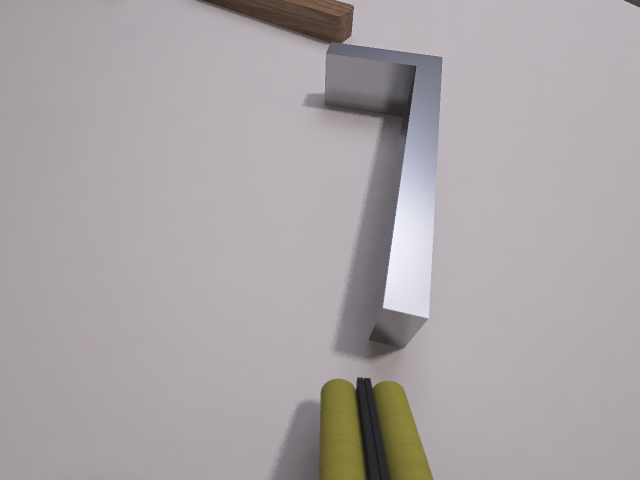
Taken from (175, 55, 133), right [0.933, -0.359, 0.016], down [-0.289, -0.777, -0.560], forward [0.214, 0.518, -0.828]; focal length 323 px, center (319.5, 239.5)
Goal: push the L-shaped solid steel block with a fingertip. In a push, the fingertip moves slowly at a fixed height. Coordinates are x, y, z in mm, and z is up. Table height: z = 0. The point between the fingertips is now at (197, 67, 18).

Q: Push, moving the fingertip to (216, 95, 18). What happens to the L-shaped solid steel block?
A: It slides along with almost no turn.

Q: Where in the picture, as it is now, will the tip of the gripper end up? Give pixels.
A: (376, 297)

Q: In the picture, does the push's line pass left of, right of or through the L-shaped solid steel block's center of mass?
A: Through it

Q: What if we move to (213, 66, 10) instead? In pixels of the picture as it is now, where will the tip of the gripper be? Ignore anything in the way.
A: (401, 379)
